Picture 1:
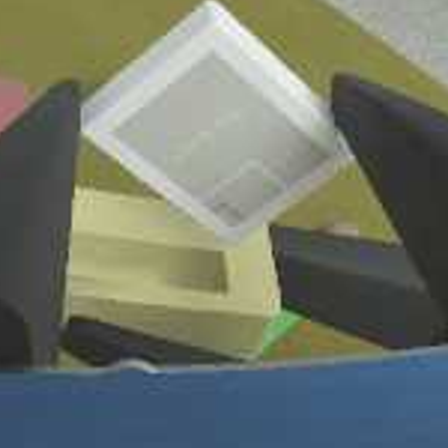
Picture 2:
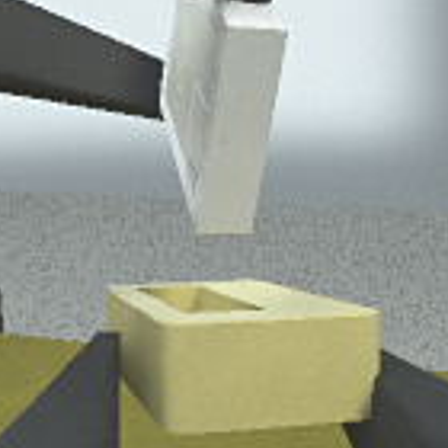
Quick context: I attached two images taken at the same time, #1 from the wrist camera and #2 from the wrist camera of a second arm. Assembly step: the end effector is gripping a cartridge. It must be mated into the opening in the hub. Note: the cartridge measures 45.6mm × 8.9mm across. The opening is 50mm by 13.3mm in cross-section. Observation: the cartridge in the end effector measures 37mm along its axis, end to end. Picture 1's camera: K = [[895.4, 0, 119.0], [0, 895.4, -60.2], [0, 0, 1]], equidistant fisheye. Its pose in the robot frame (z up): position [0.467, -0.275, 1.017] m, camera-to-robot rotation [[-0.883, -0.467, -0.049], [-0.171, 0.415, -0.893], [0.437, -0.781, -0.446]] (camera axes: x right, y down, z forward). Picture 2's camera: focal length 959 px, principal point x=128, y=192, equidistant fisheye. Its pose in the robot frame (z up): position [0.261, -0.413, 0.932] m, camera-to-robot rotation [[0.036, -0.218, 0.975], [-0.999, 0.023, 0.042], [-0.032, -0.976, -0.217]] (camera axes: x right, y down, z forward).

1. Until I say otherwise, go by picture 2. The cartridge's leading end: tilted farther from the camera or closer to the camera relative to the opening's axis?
farther
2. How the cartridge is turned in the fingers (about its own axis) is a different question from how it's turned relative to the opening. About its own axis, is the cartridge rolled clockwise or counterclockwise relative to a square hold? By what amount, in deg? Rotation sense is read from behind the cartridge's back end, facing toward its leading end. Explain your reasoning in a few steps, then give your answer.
Across its leading end, its midline runs from x=180, y=166 to x=217, y=167
Square in the fingers, that would run from x=180, y=166 to x=218, y=167
So it's rolled about 0°
Answer: 0°
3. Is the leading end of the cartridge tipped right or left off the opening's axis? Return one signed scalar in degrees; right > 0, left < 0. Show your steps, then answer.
Leading end at x=199, y=166
30 mm back along its center line: x=223, y=8
If it were straight, that would be at x=194, y=0
The difference has a component of 26.3 px right
At about 5.82 px/mm, that's 26.3 / 5.82 = 4.5 mm
Its back end leans asin(4.5 / 30) = 9° that way, so its leading end points left
Answer: -9
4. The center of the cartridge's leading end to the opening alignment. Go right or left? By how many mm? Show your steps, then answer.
Leading end at x=199, y=166, opening at x=192, y=297
Gap along the axis ≈ 23.4 mm
Pushed straight in, it lands at x=202, y=298
Its miss has a component of 10.0 px right
Scale that way ≈ 5.59 px/mm
Offset = 10.0 / 5.59 = 1.8 mm
Answer: left, 1.8 mm
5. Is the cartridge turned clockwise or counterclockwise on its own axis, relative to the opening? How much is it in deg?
clockwise, 1°
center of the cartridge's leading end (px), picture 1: x=155, y=182
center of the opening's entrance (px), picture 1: x=119, y=258
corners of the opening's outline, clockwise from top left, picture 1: x=11, y=220, x=223, y=251, x=229, y=294, x=6, y=263
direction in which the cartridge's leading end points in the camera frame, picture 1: [-0.71, 0.64, 0.28]
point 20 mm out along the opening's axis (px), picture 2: x=190, y=186
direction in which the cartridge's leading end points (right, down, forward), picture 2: [-0.10, 0.85, 0.52]
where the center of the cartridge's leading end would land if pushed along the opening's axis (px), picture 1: x=130, y=256
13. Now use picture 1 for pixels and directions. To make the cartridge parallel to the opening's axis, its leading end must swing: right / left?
right
